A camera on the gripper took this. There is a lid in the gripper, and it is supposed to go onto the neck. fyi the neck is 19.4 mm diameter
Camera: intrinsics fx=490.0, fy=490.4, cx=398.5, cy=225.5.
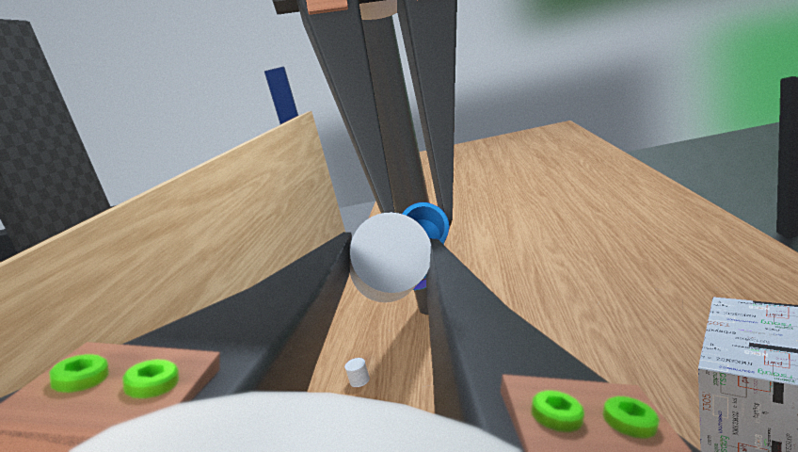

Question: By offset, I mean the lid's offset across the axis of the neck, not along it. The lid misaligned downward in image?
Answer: Yes
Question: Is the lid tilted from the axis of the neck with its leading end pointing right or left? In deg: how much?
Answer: Left, 6 deg
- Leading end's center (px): (384, 267)
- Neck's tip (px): (423, 226)
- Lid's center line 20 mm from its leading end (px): (390, 254)
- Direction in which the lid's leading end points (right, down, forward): [-0.11, 0.27, 0.96]
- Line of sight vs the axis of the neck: 17 deg
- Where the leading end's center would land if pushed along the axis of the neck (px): (385, 272)
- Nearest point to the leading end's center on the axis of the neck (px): (425, 218)
